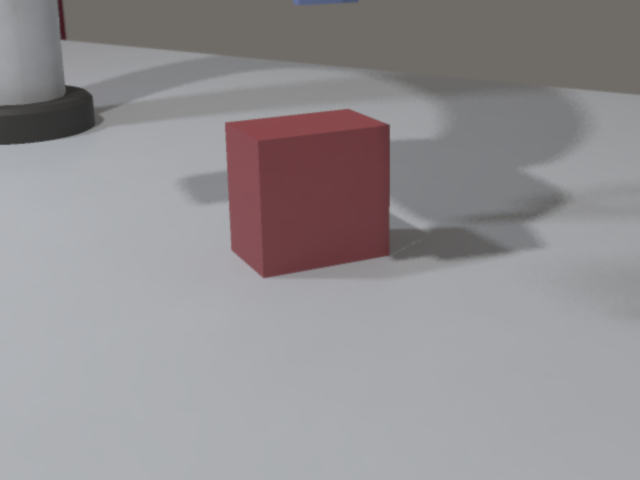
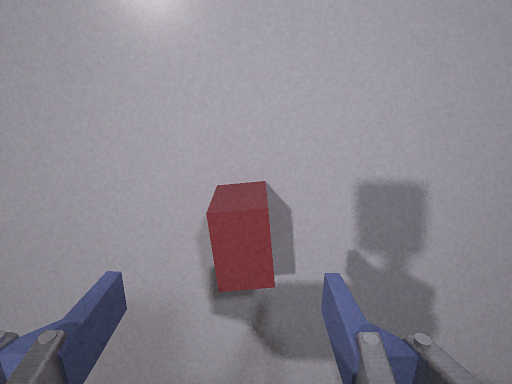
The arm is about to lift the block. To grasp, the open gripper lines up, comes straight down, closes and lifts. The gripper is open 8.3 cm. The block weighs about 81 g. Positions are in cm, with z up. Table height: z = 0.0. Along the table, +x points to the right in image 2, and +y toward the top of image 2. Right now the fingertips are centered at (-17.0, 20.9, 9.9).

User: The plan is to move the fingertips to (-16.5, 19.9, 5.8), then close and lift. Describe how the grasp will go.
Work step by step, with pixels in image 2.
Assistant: Open fingertips: (165, 260) and (314, 261)
Their height above the table: 5.8 cm
Way in: clear.
Between the pads: nothing. They close 0.7 cm short of it.
Answer: The fingers miss it, and close on air.

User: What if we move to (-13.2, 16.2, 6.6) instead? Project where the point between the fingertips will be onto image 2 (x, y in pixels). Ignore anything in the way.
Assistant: (297, 324)

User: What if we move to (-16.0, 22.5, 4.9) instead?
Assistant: (249, 210)

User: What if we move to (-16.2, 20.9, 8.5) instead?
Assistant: (242, 272)
